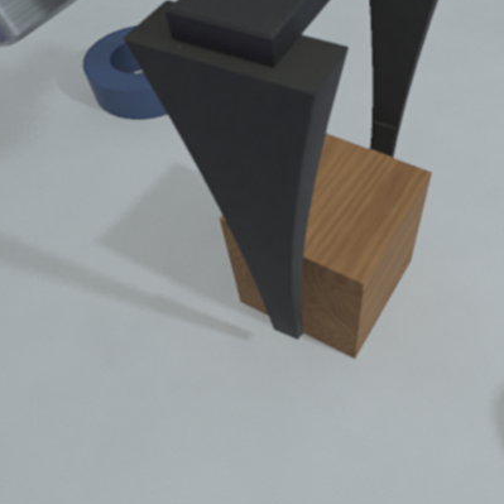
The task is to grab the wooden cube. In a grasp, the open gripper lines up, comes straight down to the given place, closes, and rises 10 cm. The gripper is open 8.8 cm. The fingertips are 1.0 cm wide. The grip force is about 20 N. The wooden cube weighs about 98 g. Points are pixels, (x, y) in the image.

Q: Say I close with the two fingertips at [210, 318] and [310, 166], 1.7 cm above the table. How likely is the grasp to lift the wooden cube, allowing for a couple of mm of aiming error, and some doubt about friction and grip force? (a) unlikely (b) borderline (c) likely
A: c
